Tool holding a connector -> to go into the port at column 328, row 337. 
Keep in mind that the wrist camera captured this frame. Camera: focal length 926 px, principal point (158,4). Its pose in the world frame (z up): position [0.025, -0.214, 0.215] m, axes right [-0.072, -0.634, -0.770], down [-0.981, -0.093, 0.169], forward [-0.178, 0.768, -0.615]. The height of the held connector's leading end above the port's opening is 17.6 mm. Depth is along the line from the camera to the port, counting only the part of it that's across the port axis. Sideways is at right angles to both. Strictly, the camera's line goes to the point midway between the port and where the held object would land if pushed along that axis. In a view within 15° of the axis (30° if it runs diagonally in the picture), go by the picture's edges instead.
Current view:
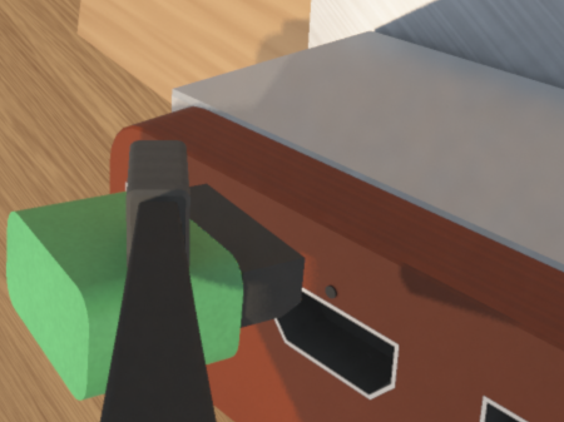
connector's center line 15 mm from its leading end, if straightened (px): (165,291)
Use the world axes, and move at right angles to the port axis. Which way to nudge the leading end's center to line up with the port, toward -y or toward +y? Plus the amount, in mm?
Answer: 2.5 mm +y
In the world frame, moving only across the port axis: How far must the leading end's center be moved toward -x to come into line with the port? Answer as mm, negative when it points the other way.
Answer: +21.1
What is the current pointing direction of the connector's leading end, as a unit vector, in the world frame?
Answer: [-0.09, -0.19, -0.98]
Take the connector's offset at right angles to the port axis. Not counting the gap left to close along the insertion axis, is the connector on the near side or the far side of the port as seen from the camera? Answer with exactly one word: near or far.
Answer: near
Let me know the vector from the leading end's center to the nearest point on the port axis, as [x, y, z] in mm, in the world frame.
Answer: [-21.1, 2.5, 0.0]
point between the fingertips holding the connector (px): (158,264)
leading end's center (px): (250,251)
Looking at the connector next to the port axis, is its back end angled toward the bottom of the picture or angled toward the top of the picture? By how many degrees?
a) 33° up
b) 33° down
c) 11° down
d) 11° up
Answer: d
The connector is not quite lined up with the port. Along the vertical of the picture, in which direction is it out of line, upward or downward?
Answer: Upward
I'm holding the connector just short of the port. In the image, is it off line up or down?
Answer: up
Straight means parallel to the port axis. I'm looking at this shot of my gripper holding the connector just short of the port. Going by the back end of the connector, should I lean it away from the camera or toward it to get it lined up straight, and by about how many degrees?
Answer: Toward the camera, 6°
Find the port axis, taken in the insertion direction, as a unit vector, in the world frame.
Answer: [0.00, 0.00, -1.00]
